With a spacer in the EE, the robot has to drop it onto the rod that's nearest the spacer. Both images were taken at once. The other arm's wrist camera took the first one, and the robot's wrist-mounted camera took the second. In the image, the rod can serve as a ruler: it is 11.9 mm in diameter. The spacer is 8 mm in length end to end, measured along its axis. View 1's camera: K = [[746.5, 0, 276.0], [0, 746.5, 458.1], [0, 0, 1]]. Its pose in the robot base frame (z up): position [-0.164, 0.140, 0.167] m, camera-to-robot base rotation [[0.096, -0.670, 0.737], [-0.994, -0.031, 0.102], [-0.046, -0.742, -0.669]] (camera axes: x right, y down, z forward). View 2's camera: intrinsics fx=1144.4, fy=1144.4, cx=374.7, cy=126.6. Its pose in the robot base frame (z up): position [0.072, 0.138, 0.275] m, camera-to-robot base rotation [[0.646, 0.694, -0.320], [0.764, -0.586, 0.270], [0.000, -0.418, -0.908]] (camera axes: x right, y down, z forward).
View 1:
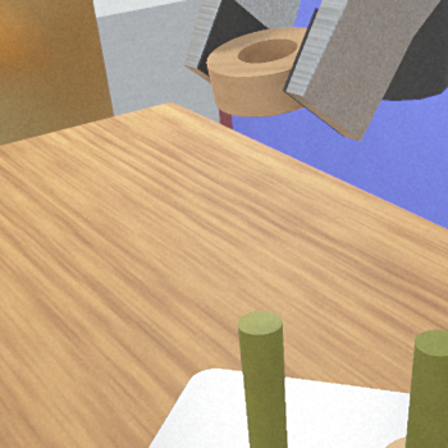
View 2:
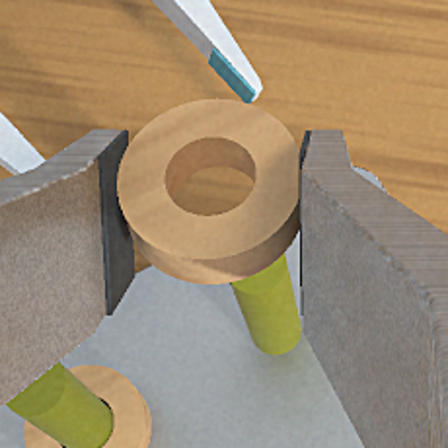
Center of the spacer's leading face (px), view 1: (273, 91)
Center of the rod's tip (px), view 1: (260, 322)
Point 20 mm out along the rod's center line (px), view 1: (255, 252)
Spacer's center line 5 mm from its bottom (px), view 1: (270, 67)
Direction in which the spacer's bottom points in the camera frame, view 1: [0.15, 0.67, 0.73]
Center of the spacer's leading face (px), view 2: (216, 204)
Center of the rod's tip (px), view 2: (255, 264)
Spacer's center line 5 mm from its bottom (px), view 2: (213, 187)
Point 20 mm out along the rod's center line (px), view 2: (245, 229)
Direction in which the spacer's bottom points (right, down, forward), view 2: [-0.01, 0.54, 0.84]
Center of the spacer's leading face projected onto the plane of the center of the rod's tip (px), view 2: (253, 306)
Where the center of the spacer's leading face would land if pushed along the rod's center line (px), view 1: (283, 310)

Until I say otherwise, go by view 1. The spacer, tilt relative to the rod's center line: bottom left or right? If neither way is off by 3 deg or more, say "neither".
Right

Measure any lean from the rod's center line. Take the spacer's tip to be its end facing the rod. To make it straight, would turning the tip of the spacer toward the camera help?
Yes

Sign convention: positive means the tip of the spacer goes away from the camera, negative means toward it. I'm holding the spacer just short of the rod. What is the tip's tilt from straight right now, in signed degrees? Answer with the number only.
5

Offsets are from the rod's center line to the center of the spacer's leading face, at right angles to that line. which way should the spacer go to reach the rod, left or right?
left

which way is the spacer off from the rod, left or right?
right

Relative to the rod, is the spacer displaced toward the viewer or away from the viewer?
Away from the viewer

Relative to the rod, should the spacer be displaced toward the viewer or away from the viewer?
Toward the viewer
